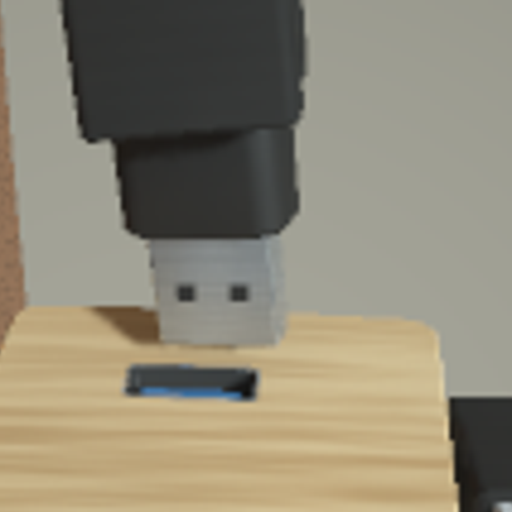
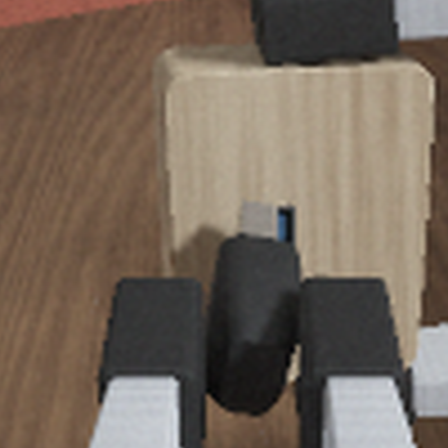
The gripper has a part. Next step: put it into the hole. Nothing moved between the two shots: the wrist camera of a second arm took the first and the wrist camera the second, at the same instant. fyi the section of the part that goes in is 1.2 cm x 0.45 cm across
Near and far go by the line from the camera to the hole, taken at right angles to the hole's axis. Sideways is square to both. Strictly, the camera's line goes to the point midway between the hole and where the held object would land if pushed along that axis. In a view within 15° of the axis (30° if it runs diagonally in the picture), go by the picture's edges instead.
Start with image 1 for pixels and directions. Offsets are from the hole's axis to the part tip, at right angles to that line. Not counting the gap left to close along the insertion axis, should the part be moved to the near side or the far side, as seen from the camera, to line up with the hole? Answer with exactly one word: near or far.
near
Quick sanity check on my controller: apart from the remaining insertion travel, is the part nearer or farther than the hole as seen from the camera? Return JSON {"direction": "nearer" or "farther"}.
{"direction": "farther"}
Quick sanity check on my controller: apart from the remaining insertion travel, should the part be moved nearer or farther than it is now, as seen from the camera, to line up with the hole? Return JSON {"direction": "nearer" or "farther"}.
{"direction": "nearer"}
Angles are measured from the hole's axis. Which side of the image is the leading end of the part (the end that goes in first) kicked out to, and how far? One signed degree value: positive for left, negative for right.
-5°
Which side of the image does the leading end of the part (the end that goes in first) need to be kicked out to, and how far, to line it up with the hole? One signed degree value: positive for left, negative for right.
5°
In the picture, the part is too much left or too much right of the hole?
Too much right
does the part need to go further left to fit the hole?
yes
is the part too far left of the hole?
no
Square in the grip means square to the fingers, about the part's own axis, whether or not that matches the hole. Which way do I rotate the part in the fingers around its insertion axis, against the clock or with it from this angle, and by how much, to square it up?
Against the clock, 11°
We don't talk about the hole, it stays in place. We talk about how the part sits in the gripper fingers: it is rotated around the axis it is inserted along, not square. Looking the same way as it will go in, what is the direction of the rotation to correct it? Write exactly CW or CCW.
CCW
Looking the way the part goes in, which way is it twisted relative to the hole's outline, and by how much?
Clockwise, 11°
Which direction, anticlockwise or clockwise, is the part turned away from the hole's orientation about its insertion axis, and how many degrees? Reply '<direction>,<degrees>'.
clockwise,11
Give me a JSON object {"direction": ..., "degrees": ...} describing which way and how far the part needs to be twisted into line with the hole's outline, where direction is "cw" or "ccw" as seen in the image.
{"direction": "ccw", "degrees": 11}
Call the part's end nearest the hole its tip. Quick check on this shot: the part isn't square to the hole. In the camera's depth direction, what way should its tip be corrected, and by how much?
Away from the camera, 10°
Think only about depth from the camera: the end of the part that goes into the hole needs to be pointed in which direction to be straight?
Away from the camera
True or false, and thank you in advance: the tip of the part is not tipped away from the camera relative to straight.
True
